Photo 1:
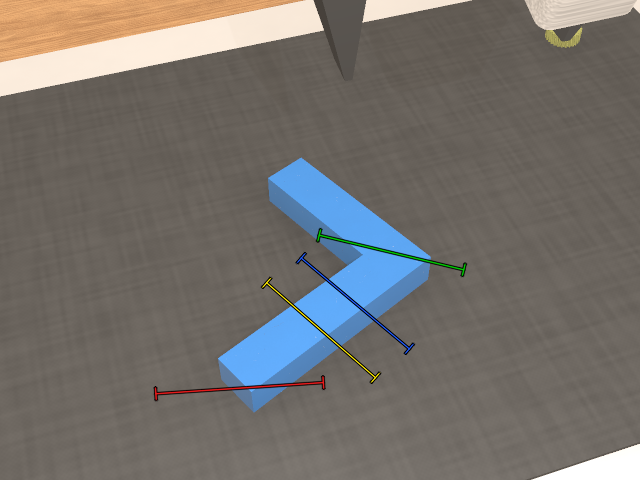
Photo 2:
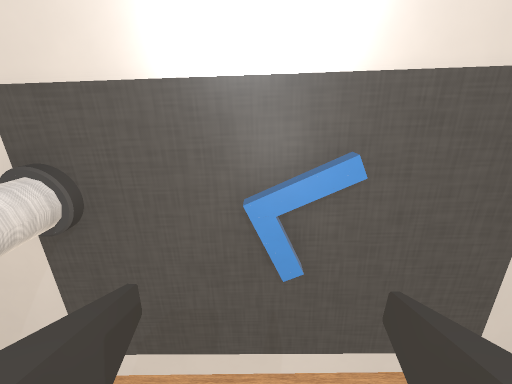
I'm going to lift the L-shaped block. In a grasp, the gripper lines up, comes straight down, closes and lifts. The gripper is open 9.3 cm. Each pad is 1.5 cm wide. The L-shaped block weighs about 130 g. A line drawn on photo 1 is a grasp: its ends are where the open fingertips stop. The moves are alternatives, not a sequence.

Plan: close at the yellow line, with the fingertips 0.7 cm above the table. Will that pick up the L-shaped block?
Yes

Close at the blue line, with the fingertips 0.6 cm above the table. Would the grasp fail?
No
